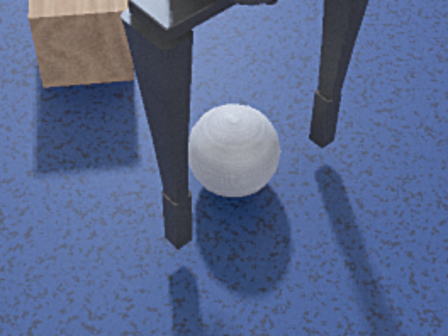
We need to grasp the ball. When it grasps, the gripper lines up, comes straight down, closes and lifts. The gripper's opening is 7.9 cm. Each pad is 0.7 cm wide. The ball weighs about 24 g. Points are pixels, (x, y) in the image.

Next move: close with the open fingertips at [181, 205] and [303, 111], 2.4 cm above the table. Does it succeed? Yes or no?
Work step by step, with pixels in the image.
Way in: clear.
The fingers overlap it by 1.7 cm from their tips.
Width at the pads: 3.9 cm
Once gripped, the pads press on it about 15° from head-on.
Weight: about 24 g
Center of mass: [233, 150], 0.8 cm horizontally from the middle of where it's gripped
The pads can hold that.
Answer: Yes
